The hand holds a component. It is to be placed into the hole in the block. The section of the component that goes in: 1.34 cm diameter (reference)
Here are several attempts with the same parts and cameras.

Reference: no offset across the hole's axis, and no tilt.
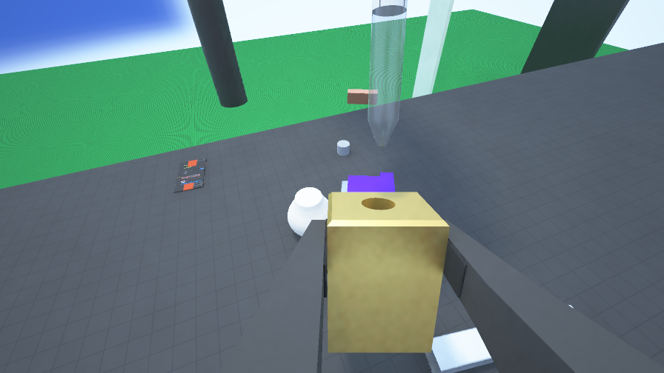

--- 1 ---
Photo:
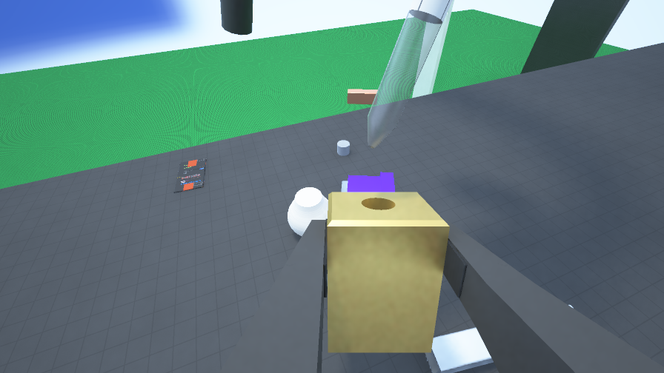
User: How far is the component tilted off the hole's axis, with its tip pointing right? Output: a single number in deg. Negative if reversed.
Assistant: -19.8

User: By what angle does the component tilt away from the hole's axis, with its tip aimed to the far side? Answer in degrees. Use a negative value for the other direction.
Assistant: 5.1

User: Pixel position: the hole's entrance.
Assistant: [378, 203]

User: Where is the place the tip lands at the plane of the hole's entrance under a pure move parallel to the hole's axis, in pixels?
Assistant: [368, 202]

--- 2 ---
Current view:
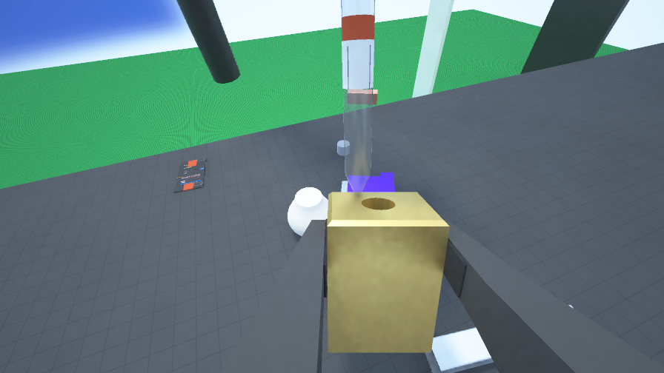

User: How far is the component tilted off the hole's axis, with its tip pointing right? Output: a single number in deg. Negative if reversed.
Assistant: 1.2

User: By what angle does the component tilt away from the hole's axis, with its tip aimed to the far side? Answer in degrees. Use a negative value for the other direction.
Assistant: 8.5

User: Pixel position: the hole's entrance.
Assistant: [378, 203]

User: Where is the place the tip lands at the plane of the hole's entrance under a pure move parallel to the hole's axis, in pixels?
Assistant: [357, 194]

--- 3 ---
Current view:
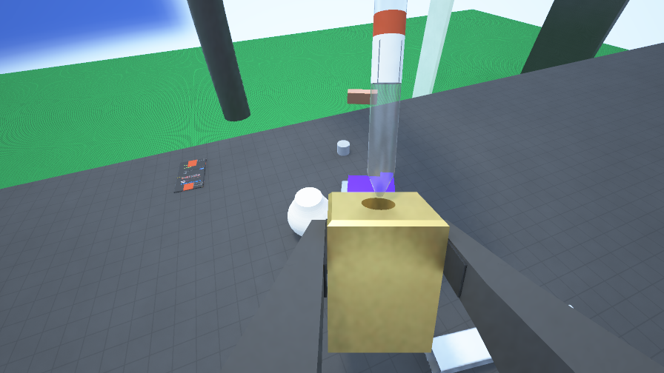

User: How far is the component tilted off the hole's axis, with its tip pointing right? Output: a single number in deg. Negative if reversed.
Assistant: 0.0

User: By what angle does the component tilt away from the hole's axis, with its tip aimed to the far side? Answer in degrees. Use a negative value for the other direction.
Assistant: 0.0

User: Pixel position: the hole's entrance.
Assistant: [378, 203]

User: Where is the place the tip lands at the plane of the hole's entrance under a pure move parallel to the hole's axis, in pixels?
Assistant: [379, 198]

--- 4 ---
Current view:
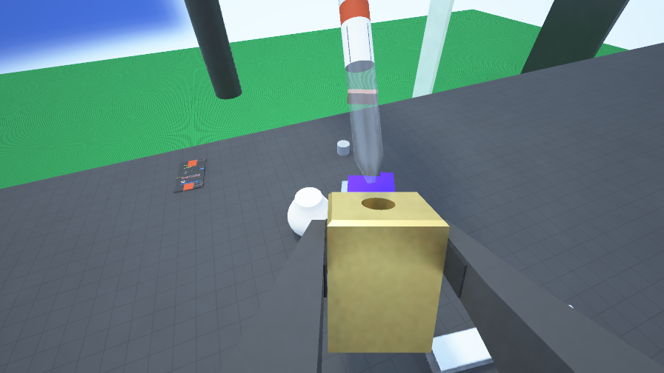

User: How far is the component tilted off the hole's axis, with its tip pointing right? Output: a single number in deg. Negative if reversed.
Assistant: 8.5

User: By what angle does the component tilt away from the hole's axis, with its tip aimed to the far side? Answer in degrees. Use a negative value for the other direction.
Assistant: -14.0

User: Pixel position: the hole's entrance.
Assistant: [378, 203]

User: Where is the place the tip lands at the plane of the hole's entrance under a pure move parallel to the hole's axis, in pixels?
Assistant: [370, 205]

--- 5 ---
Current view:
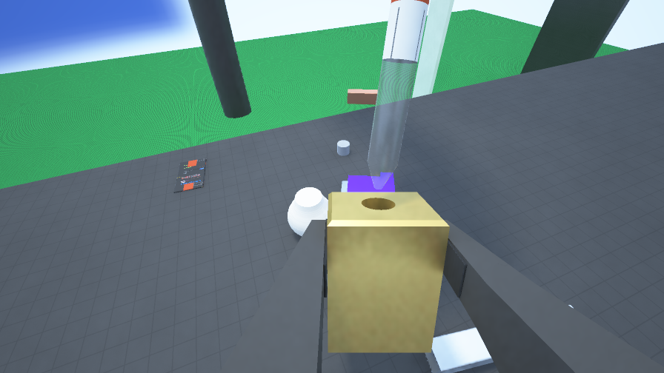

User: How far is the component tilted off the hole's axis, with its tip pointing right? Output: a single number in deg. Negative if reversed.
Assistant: -6.1

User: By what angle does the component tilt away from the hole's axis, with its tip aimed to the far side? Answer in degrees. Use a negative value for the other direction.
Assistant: 2.0

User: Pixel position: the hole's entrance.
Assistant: [378, 203]

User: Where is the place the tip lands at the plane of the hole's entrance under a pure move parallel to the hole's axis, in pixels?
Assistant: [376, 206]

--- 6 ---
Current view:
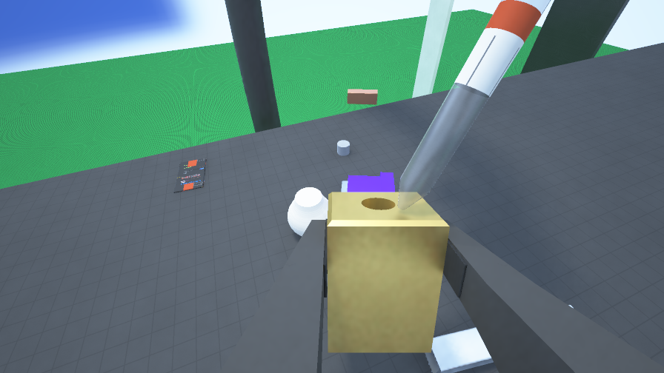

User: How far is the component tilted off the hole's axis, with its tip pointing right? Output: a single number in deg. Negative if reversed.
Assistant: -23.6

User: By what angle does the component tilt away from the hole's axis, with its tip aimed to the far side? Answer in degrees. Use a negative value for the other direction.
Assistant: 0.8

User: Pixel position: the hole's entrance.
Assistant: [378, 203]

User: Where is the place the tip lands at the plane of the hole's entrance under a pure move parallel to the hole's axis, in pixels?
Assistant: [400, 212]

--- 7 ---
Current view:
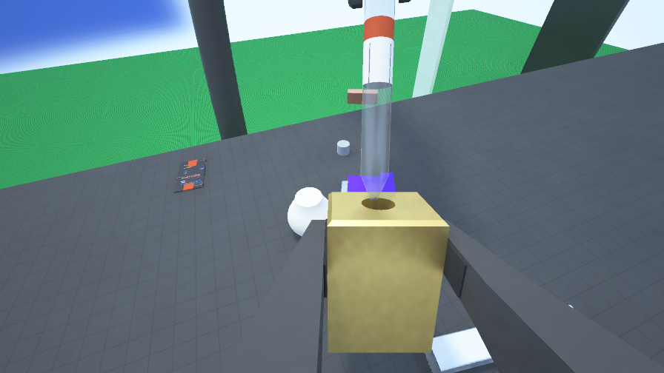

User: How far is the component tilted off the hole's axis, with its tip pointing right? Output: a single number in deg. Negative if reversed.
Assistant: 1.2

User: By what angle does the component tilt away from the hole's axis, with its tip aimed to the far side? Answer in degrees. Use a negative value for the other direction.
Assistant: -9.7

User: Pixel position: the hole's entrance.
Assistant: [378, 203]

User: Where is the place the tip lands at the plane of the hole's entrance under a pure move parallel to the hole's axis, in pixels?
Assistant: [373, 203]
